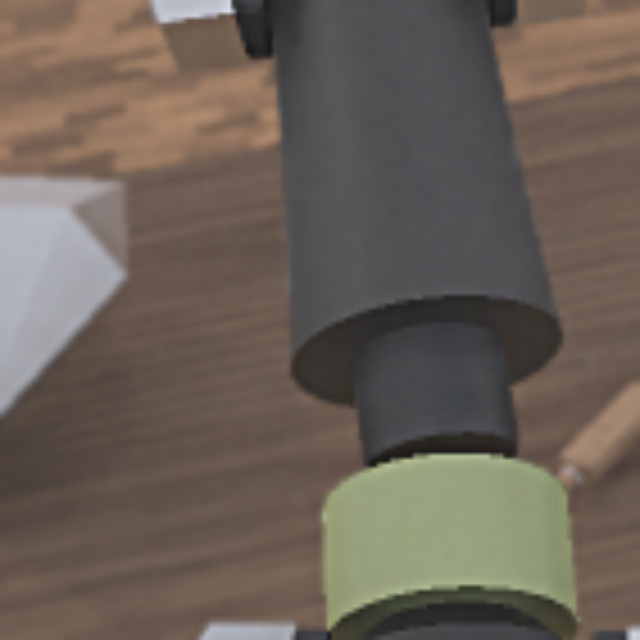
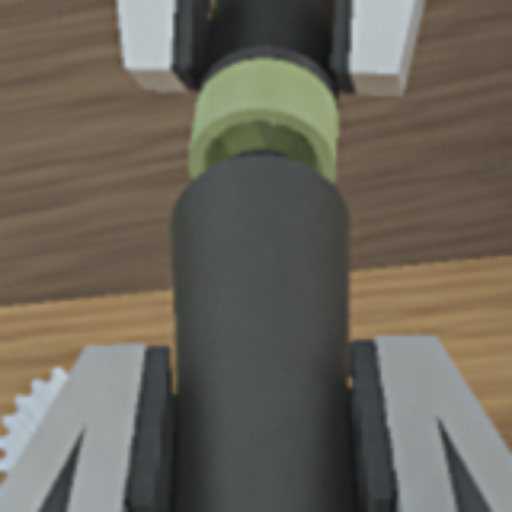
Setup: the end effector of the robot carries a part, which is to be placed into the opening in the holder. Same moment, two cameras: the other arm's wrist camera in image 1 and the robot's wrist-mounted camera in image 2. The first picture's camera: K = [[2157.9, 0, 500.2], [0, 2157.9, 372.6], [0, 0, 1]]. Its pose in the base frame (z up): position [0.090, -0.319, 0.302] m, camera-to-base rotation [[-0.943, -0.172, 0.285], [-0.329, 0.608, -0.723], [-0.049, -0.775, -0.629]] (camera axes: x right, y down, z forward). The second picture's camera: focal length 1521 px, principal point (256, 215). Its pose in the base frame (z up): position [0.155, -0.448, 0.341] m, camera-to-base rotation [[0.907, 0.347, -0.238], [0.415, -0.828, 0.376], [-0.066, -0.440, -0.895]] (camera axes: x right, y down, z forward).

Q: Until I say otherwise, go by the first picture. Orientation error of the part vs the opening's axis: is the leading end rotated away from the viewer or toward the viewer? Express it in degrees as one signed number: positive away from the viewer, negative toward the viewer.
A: 5

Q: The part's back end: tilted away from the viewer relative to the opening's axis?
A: No

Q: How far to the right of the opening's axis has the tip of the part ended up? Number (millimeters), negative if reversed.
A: 0.0

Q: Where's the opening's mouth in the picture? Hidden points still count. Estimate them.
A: (445, 507)

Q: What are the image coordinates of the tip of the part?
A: (442, 461)

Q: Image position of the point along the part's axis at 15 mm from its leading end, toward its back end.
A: (406, 209)

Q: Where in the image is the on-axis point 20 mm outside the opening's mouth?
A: (425, 184)

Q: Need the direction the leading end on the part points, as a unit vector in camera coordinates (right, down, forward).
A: [0.14, 0.91, -0.39]

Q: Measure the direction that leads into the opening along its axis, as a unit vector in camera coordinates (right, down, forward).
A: [0.07, 0.88, -0.47]

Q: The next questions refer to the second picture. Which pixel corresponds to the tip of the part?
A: (259, 188)

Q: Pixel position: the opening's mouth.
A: (261, 167)

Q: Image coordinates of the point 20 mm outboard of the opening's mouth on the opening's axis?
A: (245, 334)

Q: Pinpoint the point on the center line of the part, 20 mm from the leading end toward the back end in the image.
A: (262, 341)

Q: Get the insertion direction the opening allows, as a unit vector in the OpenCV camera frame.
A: [0.06, -0.66, 0.75]

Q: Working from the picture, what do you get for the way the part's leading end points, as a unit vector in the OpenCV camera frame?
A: [-0.01, -0.58, 0.81]

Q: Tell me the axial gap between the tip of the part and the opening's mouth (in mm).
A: 2.7

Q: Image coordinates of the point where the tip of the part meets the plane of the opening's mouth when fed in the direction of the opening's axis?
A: (261, 168)

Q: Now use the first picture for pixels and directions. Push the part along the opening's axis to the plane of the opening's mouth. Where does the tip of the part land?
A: (445, 507)

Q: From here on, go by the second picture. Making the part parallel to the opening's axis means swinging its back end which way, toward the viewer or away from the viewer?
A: Away

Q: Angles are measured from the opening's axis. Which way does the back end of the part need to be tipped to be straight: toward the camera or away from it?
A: The back end needs to be tipped away from the camera.
